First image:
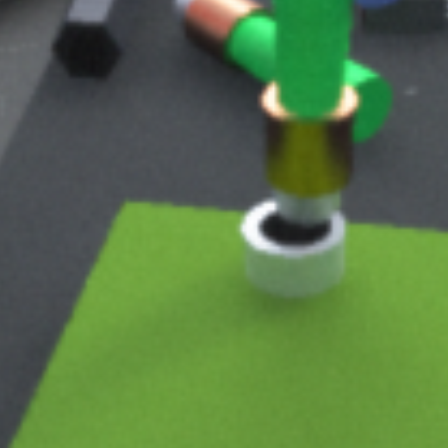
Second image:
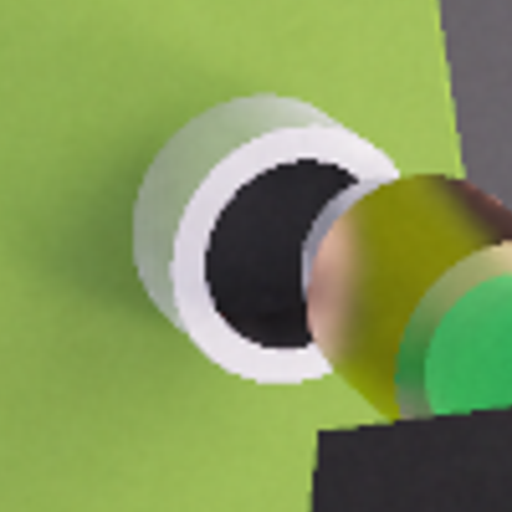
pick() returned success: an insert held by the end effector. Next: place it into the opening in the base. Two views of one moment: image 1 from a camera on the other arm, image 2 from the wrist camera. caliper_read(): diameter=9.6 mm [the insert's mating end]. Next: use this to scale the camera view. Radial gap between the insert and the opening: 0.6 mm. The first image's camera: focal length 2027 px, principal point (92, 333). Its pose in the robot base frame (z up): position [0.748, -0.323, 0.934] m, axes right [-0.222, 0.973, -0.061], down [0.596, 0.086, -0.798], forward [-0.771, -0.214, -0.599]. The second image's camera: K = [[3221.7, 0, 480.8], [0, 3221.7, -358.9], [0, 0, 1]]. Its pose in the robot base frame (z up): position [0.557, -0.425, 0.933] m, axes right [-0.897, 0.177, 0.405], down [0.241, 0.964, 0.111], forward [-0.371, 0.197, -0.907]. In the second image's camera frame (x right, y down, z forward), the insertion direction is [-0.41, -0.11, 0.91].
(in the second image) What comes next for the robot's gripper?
Move the insert 4 mm left. Then guide it straight in.
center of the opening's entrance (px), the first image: (294, 226)
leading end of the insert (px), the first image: (307, 209)
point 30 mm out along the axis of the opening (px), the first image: (294, 41)
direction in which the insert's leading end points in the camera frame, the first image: [0.04, 0.79, 0.61]
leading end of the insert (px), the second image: (372, 252)
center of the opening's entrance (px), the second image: (297, 254)
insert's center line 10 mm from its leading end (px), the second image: (443, 308)
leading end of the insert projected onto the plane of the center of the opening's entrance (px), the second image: (371, 251)
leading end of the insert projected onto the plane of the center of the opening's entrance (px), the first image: (307, 210)
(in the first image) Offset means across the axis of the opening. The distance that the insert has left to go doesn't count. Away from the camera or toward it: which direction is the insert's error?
Away from the camera.
